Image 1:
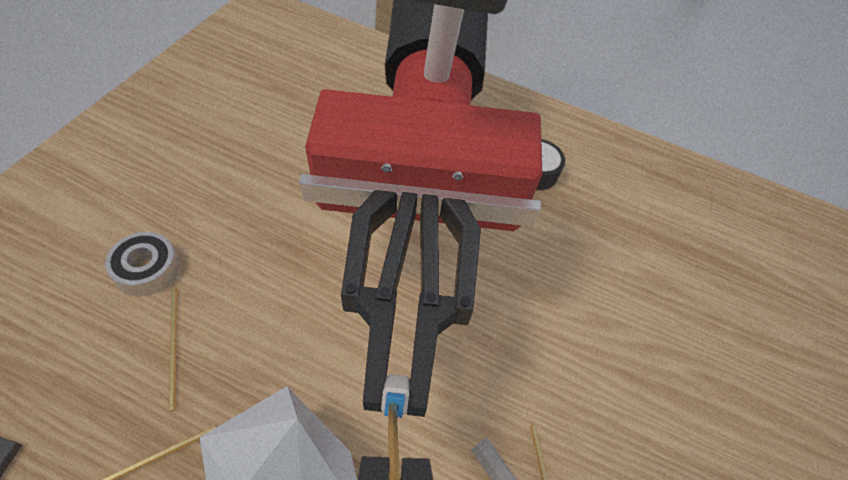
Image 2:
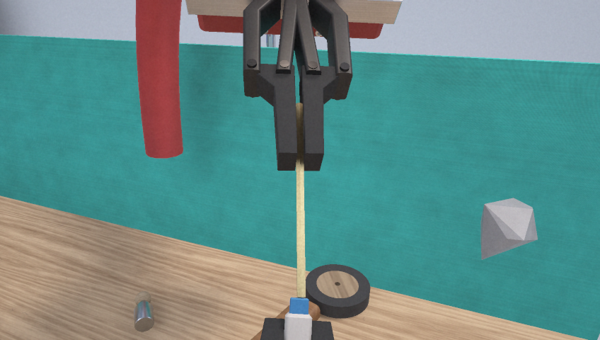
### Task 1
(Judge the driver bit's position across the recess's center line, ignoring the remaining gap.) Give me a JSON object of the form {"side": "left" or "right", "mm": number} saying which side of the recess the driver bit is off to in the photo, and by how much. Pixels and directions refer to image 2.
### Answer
{"side": "right", "mm": 0.7}
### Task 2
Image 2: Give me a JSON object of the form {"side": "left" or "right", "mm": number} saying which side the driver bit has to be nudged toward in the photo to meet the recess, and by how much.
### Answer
{"side": "left", "mm": 0.7}
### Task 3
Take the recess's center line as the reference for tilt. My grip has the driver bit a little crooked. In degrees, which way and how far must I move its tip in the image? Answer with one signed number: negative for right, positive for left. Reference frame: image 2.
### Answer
4.0°
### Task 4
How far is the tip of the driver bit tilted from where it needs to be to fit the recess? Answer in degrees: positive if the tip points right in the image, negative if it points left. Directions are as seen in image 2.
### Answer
+4.0°
